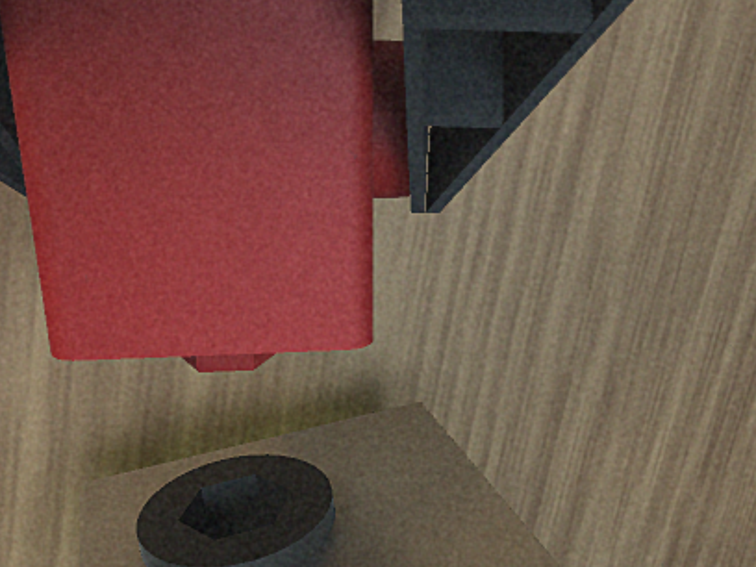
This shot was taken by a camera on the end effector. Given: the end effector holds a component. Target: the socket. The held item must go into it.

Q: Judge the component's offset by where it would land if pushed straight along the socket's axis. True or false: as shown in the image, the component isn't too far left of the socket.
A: True

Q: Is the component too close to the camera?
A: No.

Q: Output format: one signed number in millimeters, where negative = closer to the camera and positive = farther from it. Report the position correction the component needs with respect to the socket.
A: -3.1

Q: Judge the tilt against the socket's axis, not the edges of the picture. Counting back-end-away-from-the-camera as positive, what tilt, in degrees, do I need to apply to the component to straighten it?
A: 1.9 degrees

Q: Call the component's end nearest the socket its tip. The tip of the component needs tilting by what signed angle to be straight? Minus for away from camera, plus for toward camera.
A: +1.9°

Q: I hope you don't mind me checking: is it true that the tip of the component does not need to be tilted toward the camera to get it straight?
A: No

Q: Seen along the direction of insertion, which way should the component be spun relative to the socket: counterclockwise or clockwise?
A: It should be spun counterclockwise.

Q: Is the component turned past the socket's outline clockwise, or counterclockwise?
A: clockwise

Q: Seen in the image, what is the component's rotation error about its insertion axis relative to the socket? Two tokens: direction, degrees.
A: clockwise 12.8

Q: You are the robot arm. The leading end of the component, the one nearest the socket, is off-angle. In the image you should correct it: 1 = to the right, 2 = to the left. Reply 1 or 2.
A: 1

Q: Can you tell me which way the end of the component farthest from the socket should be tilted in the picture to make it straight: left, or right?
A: Left
